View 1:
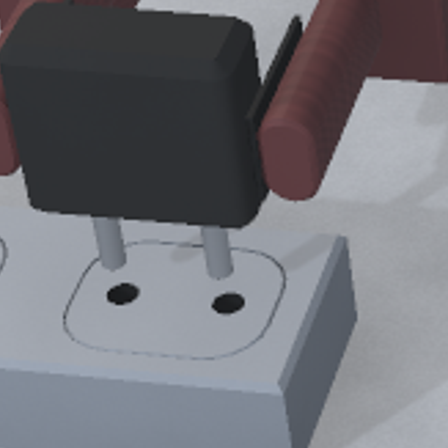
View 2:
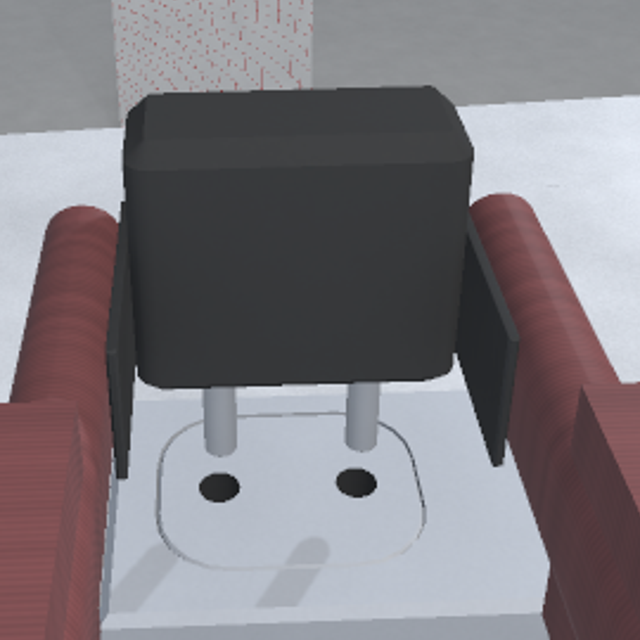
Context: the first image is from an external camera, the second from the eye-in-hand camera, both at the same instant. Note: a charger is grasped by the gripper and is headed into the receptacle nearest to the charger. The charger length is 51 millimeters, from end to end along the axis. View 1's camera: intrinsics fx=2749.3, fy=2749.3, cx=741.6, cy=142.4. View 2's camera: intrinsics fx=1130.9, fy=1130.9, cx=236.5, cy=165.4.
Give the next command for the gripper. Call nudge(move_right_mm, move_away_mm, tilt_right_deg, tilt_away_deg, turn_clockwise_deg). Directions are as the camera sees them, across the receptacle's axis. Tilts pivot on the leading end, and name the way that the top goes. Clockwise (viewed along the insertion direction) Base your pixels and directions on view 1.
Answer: nudge(0.4, 0.0, 0, 0, 0)
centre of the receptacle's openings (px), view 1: [175, 298]
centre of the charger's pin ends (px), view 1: [167, 268]
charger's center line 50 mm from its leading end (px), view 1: [123, 32]
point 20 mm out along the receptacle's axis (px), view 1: [159, 209]
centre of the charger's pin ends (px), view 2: [291, 445]
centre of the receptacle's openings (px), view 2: [287, 484]
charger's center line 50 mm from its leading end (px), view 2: [294, 116]
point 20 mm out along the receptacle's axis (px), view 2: [289, 371]
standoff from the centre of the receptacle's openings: 7.0 mm
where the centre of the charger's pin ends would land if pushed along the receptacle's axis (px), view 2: [290, 484]
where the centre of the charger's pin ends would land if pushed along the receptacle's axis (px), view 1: [173, 299]
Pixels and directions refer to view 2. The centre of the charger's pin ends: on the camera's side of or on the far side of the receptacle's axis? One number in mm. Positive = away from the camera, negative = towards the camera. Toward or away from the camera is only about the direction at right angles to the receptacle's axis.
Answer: 0.2
